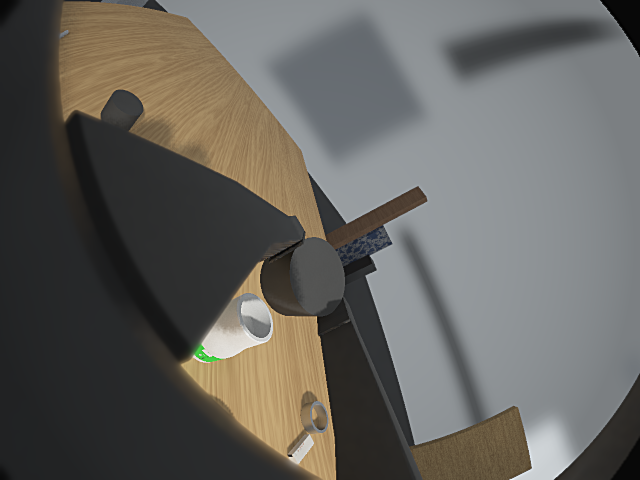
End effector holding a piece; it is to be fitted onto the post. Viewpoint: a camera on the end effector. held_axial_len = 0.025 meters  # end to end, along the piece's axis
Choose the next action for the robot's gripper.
Tilt the piece's tail end 12° up in the image and 24° away from the camera, pivoting on its leading end. Move the piece 12.3 mm down in the image and 2.9 mm away from the camera. Then push it straight on.
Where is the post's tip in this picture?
(256, 317)
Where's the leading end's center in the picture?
(289, 281)
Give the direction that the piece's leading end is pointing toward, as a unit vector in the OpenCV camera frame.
[-0.70, 0.21, 0.68]
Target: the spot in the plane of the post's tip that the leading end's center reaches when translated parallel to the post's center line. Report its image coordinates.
(246, 301)
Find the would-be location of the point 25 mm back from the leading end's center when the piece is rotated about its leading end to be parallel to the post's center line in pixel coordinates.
(325, 263)
